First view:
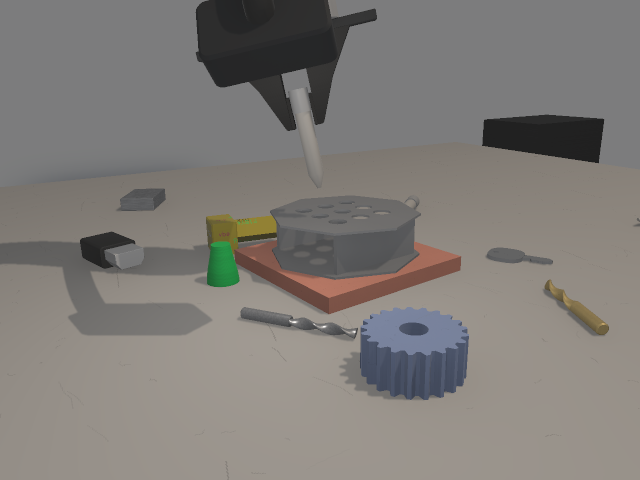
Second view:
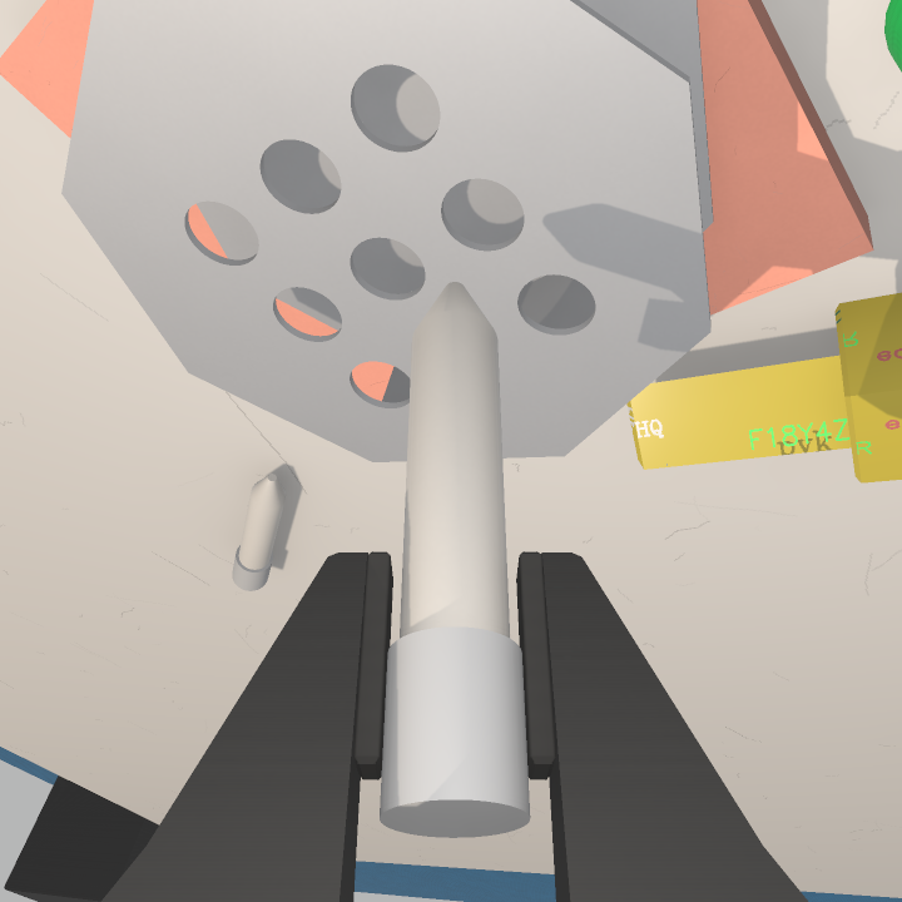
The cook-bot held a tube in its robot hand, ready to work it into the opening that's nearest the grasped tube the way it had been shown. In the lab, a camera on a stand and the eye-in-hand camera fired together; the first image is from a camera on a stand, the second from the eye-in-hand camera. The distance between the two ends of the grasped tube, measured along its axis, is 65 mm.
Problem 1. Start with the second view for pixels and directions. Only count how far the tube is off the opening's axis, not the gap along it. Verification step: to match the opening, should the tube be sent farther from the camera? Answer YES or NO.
YES
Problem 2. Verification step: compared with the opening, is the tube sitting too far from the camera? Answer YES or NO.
NO
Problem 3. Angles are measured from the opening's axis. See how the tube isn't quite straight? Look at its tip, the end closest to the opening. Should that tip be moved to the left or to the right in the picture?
Right
